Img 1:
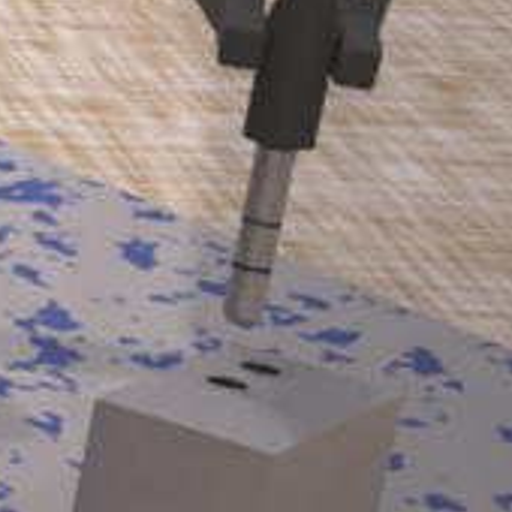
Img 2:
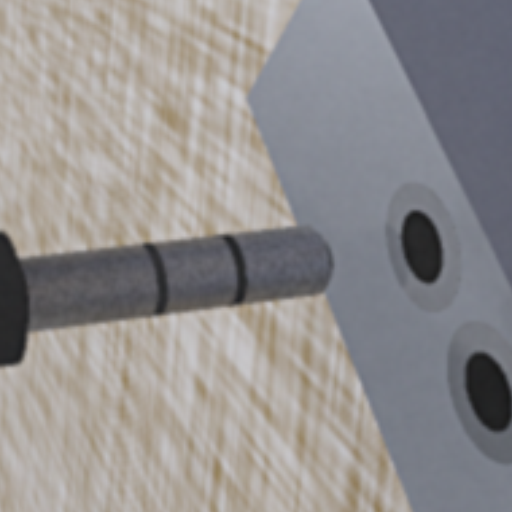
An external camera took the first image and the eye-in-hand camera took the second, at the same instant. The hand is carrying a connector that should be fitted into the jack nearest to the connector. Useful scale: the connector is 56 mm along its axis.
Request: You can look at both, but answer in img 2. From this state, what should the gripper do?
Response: It's lined up and straight, so push it straight in.
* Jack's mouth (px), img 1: (227, 383)
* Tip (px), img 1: (240, 321)
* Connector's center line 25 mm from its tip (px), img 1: (271, 171)
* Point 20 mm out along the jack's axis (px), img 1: (252, 264)
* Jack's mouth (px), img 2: (422, 246)
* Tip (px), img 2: (320, 258)
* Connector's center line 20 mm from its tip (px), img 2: (116, 283)
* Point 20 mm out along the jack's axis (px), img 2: (225, 271)
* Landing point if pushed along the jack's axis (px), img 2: (421, 246)
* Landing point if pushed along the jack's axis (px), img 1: (227, 383)
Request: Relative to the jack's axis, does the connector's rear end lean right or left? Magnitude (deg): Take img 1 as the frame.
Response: 0°
